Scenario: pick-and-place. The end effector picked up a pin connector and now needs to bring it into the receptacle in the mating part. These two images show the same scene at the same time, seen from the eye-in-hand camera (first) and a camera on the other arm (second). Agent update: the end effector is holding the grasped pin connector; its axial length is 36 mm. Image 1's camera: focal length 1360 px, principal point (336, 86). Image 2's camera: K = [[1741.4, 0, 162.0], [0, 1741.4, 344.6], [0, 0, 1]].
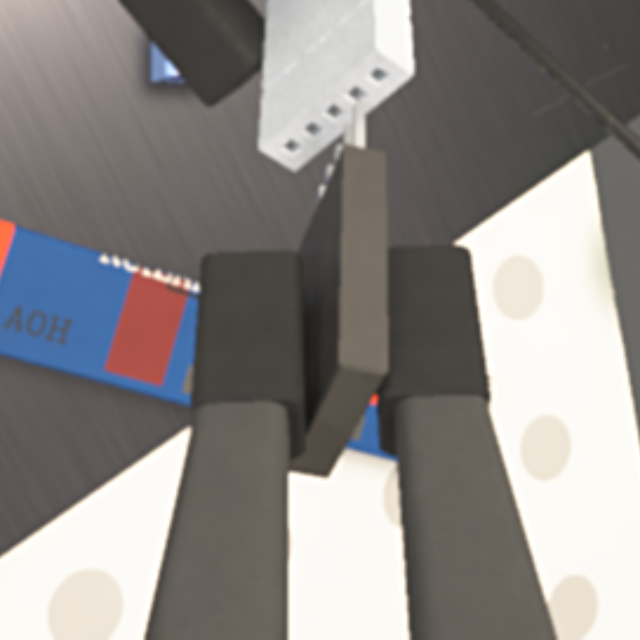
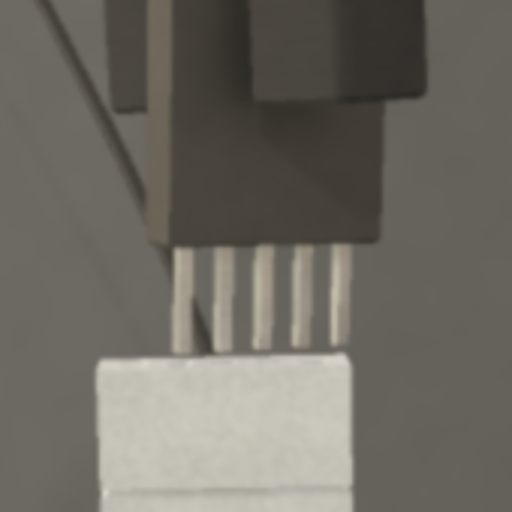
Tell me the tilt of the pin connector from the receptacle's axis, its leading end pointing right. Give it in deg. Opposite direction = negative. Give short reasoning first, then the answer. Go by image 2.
Leading end at (262, 348)
10 mm back along its center line: (265, 222)
If it were straight, that would be at (259, 222)
The difference has a component of 5.1 px right
At about 12.74 px/mm, that's 5.1 / 12.74 = 0.4 mm
Its rear end leans asin(0.4 / 10) = 2° that way, so its leading end points left
Answer: -2
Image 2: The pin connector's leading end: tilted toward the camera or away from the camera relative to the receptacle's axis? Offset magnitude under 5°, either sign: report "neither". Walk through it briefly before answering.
If it were straight, the pin connector would be seen about 81° from end-on
It's seen about 82° from end-on
Its rear end leans 82 - 81 = 1° away from the camera, so its leading end points toward the camera
Answer: neither
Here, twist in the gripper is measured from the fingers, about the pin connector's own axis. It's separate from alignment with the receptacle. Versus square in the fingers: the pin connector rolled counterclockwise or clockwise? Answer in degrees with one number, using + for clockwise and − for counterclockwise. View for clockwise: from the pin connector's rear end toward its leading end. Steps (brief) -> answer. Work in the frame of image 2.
Across its leading end, its midline runs from (176, 353) to (345, 344)
Square in the fingers, that would run from (192, 356) to (327, 340)
So it's rolled about 18° clockwise
Answer: 18
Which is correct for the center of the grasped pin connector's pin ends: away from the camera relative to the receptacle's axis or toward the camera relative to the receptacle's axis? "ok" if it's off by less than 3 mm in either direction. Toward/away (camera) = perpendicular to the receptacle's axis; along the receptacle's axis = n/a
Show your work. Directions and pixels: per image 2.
Image 2: leading end at (262, 348), receptacle at (222, 362)
Image 1: leading end at (340, 148), receptacle at (334, 112)
Let g be the gap along the axis, d the offset away from image 2's camera, and s the offset to the right in image 2
s ≈ 3.1 mm
In image 2 it looks 1.0 mm out along the axis: 0.99 g + 0.16 d = 1.0
In image 1 it looks 0.7 mm across the axis (right is positive): 0.74 d - 0.68 s = 0.7
Solving: g = 0.4 mm, d = 3.8 mm
Answer: Away
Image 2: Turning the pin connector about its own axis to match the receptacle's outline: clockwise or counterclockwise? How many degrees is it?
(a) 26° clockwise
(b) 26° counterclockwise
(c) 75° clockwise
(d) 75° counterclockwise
a
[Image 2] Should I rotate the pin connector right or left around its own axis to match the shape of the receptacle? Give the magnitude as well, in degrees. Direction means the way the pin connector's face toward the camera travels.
Left, 26°
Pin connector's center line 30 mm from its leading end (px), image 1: (335, 374)
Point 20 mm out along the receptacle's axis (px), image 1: (334, 249)
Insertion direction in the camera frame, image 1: [0.00, -0.65, 0.76]
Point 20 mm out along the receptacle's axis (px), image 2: (216, 101)
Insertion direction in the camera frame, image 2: [0.03, 0.99, 0.15]
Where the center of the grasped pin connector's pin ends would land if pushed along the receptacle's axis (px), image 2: (262, 354)
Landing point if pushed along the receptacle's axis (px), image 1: (340, 145)
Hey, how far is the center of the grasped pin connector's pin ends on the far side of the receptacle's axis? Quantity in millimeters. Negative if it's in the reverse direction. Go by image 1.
4.9
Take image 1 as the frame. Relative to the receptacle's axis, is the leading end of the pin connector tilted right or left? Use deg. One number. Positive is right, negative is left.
1
